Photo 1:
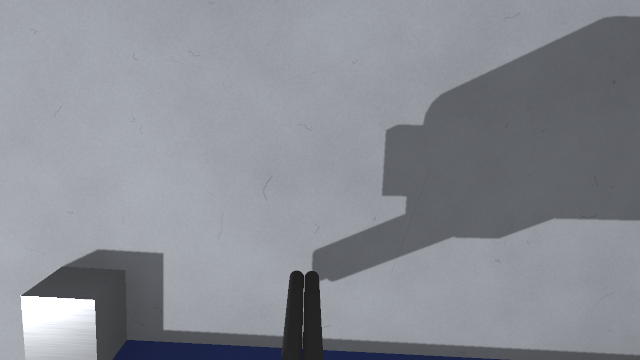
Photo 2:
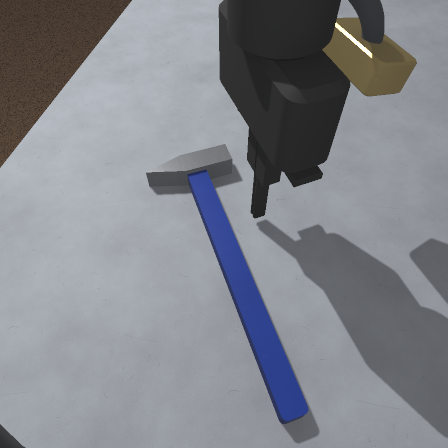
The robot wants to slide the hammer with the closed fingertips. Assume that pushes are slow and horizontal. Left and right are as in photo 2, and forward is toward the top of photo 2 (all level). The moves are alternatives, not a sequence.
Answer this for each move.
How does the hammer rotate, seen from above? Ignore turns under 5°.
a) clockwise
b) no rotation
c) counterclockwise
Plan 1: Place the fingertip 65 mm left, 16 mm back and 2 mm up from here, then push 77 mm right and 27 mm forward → c
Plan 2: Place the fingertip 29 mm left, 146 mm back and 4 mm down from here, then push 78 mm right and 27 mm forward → c
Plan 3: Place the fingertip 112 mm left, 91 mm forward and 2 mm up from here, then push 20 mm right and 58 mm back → c
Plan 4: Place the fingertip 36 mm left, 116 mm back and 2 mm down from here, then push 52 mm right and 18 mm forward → c
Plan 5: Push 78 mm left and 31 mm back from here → a
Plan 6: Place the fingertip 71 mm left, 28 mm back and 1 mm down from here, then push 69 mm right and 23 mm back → c
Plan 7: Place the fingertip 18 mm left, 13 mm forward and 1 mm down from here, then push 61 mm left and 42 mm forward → a
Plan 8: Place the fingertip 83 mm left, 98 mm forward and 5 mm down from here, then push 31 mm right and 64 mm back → b
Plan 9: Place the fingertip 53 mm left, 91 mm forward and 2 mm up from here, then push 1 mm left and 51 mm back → b
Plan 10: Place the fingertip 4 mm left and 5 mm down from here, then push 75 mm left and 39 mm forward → a
